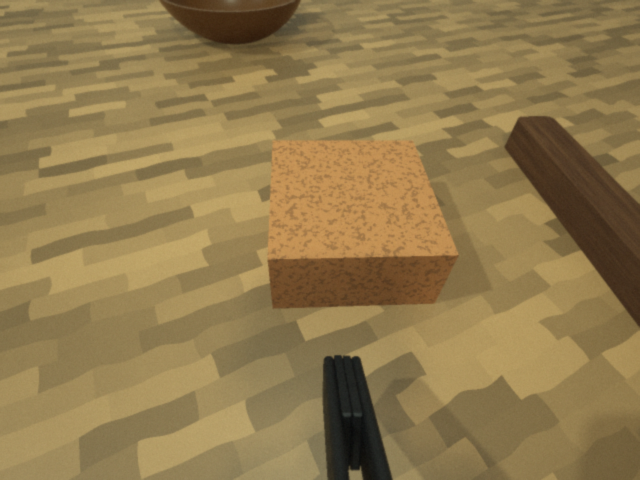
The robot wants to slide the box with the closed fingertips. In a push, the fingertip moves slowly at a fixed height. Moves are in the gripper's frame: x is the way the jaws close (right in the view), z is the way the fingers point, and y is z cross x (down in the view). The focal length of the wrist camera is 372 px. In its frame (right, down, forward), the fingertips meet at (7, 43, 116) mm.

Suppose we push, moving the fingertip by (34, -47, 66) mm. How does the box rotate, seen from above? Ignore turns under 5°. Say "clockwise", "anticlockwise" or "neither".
anticlockwise

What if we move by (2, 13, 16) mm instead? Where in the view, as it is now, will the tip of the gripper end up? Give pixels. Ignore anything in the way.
(340, 385)

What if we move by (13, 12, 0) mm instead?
(380, 412)

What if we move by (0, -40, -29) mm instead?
(359, 288)
